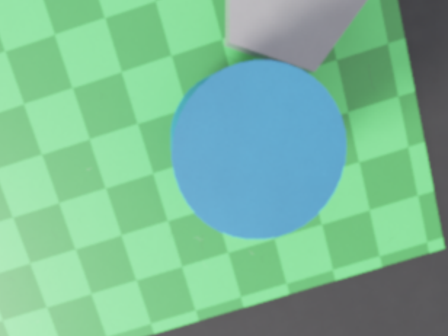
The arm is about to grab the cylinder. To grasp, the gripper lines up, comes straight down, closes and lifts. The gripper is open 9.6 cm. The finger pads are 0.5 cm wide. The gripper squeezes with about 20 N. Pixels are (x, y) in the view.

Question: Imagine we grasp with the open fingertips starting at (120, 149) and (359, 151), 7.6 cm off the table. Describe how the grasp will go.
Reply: It's held firmly, and lifts cleanly.
